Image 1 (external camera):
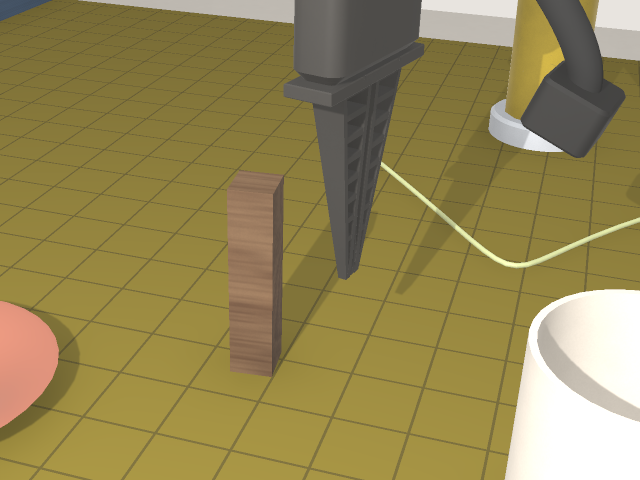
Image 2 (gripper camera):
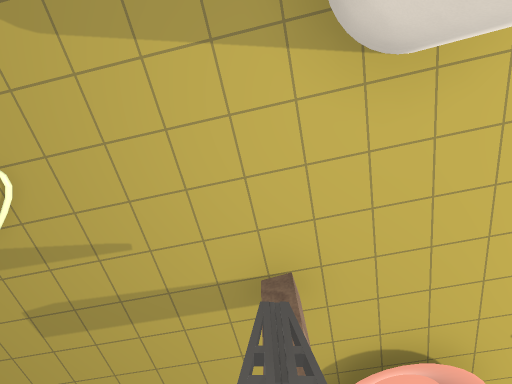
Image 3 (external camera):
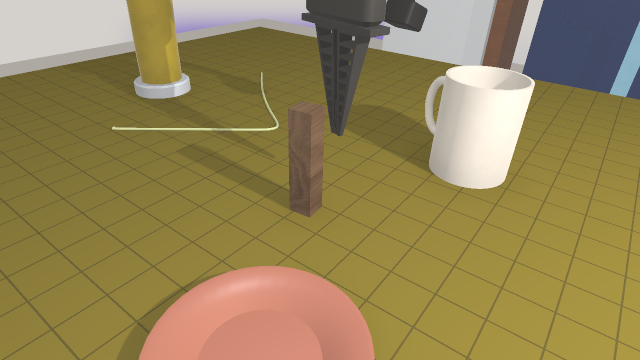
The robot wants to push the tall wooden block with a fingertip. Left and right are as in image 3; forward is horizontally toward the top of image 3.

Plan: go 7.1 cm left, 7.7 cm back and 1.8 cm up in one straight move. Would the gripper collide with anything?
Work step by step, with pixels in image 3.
Path of the gripper's tip: [336, 133] to [254, 151]
Height above the table: 6.5 cm to 8.3 cm
After 3.0 cm, a finger hits the tall wooden block at [324, 106].
Answer: Yes.
